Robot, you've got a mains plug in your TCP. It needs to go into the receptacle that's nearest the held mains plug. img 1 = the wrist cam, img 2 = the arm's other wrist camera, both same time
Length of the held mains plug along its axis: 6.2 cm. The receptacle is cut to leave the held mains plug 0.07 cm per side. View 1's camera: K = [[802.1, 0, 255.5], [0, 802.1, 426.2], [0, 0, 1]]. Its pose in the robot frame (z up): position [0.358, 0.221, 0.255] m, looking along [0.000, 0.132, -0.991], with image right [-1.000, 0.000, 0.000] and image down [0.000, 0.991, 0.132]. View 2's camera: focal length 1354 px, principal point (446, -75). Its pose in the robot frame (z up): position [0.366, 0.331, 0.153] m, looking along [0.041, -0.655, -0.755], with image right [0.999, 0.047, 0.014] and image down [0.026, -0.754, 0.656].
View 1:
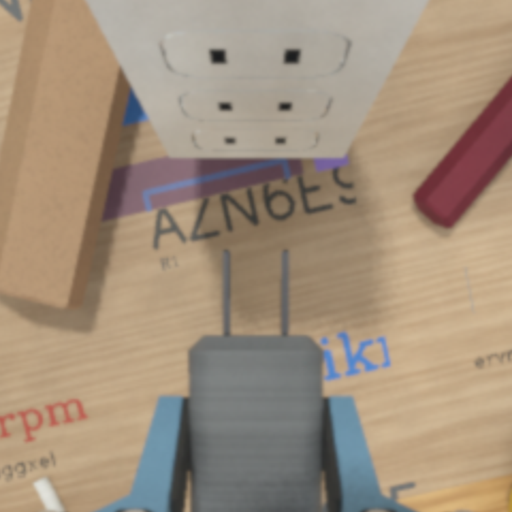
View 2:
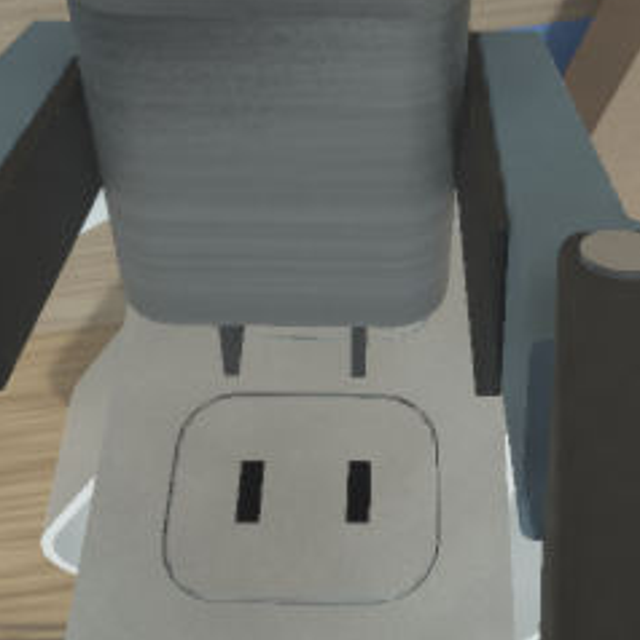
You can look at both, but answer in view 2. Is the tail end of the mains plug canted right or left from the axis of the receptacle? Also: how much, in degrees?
0 degrees

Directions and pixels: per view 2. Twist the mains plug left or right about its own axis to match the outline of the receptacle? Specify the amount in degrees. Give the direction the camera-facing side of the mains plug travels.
0 degrees

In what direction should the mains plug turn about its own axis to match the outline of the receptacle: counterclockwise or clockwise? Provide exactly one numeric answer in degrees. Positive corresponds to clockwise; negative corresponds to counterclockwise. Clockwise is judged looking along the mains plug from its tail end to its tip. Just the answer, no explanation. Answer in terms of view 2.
0

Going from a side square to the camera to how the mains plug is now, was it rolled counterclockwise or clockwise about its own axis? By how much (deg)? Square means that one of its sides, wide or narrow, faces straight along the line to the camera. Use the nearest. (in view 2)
clockwise, 6 degrees
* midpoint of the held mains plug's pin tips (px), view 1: (255, 250)
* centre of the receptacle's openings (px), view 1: (255, 106)
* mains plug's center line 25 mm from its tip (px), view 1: (255, 366)
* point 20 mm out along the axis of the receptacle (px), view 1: (255, 203)
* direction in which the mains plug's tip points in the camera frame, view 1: [0.00, -0.99, -0.13]
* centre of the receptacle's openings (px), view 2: (304, 491)
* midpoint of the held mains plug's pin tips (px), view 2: (297, 350)
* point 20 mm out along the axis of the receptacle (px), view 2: (300, 402)
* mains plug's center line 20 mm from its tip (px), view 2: (291, 233)
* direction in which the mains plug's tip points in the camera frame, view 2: [-0.05, 0.75, 0.66]
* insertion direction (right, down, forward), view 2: [-0.05, 0.75, 0.65]
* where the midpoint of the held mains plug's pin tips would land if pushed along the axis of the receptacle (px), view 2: (303, 489)
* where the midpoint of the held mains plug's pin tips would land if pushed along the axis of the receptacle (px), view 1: (255, 107)
